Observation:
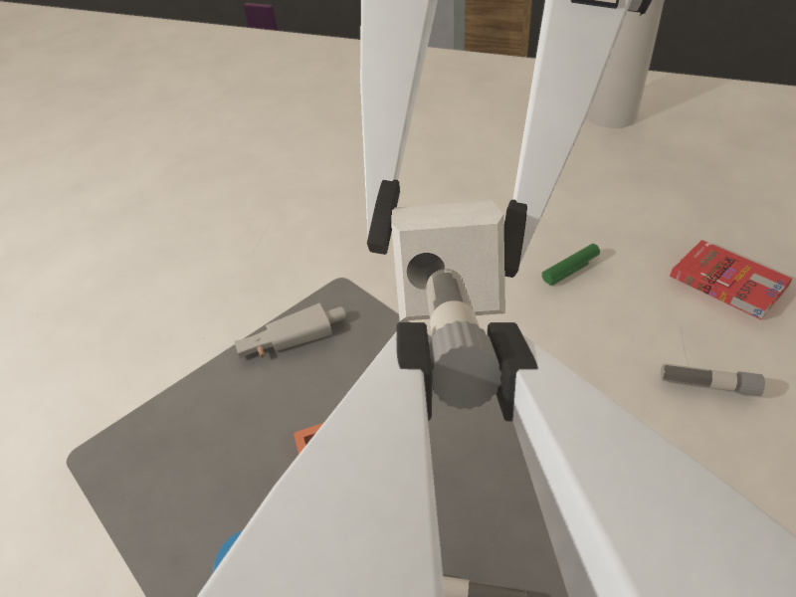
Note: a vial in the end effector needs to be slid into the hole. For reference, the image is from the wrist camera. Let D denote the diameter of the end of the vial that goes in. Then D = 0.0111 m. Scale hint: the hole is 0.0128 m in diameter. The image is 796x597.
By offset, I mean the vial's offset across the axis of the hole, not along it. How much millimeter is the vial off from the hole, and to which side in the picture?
4.8 mm to the right
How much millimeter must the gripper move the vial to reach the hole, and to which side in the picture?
4.8 mm to the left
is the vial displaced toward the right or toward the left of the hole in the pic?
toward the right
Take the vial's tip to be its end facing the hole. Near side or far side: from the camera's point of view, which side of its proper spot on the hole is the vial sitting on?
Near side
